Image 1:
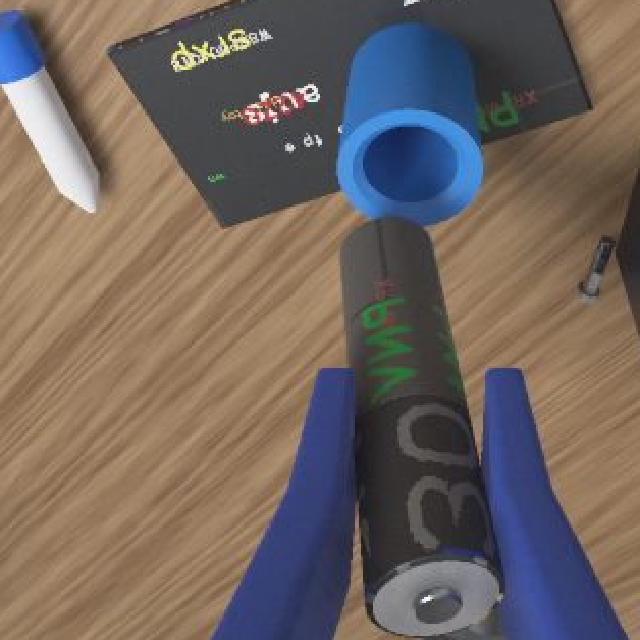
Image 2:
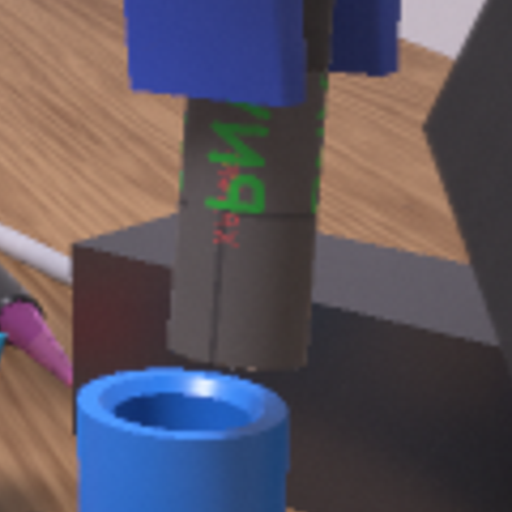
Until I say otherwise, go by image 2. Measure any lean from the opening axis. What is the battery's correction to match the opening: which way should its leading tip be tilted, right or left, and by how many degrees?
Right, 4 degrees
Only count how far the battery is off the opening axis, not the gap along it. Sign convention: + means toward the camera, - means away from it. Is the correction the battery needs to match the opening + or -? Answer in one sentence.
The correction is -.
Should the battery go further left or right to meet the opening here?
left
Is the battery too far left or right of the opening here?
right
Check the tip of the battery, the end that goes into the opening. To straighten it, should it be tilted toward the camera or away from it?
Away from it
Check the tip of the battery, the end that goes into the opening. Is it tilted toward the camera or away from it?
Toward the camera
